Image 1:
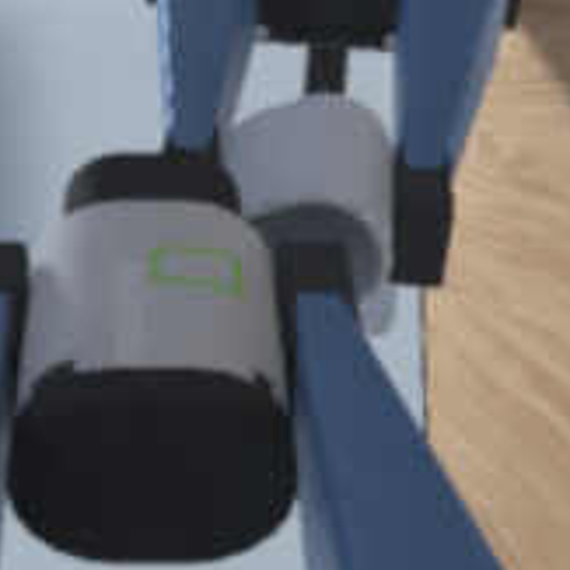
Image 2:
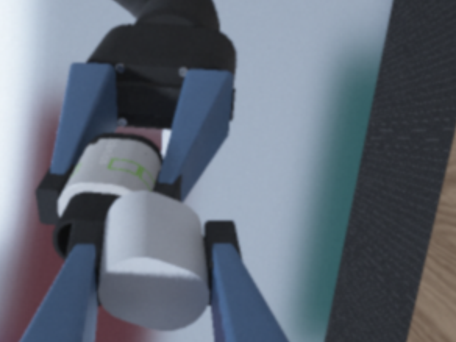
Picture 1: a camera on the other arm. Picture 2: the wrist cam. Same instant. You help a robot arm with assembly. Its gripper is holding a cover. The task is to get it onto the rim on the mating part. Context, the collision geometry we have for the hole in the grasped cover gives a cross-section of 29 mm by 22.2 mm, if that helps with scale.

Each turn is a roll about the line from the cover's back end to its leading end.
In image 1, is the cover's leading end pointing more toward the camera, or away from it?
toward

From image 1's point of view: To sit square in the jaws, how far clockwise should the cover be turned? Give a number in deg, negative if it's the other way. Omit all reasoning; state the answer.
25

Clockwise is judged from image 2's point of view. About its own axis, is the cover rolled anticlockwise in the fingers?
no

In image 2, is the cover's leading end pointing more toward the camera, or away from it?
away
